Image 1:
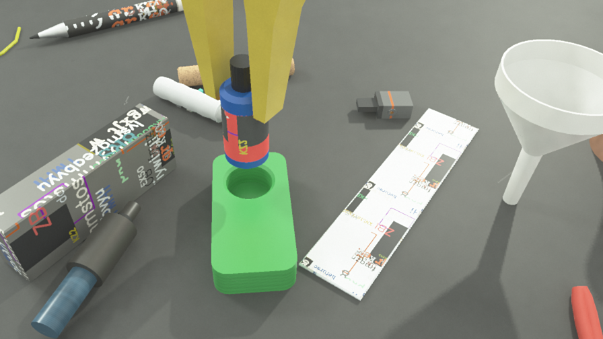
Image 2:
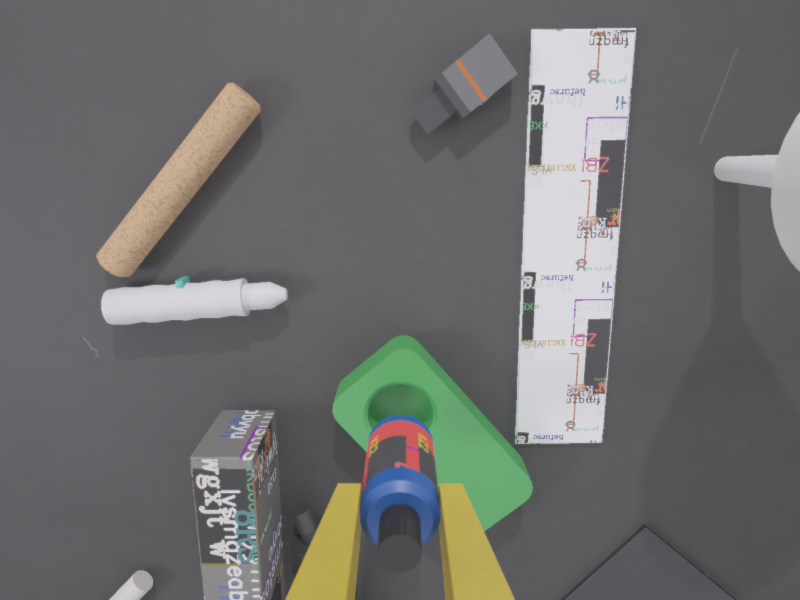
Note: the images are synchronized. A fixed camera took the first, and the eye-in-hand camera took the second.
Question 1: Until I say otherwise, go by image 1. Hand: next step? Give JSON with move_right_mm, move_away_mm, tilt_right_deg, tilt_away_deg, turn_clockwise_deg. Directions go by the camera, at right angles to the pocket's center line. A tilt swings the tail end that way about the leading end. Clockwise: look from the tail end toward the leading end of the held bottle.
{"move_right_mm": 0.4, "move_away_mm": 0.5, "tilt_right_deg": 0, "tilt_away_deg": 0, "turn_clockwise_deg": 0}

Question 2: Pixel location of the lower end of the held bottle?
[247, 156]

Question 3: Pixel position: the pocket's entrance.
[249, 180]

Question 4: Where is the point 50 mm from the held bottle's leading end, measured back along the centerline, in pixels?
[242, 66]

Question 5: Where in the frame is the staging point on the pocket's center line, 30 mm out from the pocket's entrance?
[247, 133]

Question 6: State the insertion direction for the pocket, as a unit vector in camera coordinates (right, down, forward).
[-0.04, 0.71, 0.71]

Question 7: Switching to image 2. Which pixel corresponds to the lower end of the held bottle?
[400, 441]

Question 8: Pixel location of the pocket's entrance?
[400, 416]

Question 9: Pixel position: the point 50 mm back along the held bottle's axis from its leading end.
[399, 546]

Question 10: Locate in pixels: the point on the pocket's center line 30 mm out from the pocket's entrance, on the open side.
[400, 462]

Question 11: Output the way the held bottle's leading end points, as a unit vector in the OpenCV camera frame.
[0.01, -0.25, 0.97]

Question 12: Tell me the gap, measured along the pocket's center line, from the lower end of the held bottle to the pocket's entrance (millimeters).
16.3 mm

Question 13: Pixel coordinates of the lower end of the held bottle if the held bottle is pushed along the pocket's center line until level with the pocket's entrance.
[400, 418]

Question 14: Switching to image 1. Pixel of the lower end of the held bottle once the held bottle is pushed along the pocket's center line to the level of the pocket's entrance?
[248, 180]
